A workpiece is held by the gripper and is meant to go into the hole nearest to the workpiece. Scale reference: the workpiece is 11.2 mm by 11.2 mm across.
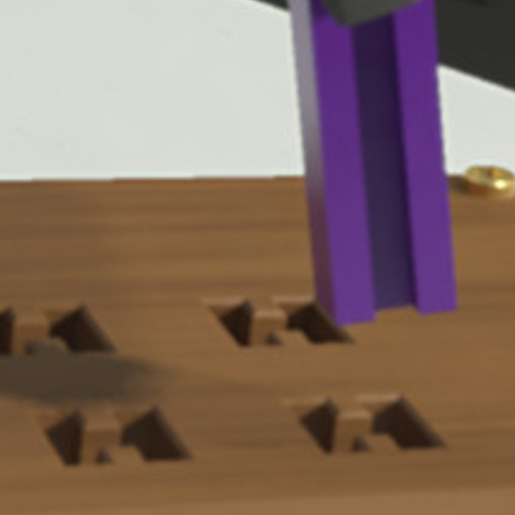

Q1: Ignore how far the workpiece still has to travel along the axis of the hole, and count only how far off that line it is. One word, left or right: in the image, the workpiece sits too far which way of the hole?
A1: right
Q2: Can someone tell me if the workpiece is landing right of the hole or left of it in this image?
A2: It's landing right of it.
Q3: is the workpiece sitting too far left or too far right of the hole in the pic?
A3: too far right
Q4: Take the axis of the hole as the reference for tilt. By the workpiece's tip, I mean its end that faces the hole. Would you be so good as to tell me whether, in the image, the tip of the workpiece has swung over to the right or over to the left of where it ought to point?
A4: It has swung 11.7° over to the right.
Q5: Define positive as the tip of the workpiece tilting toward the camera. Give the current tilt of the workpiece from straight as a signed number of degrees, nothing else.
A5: 6.6
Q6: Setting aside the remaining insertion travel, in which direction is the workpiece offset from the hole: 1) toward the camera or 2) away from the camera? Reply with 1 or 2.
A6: 1
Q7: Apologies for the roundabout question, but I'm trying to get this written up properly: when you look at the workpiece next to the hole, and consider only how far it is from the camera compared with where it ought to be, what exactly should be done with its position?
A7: Move it farther from the camera
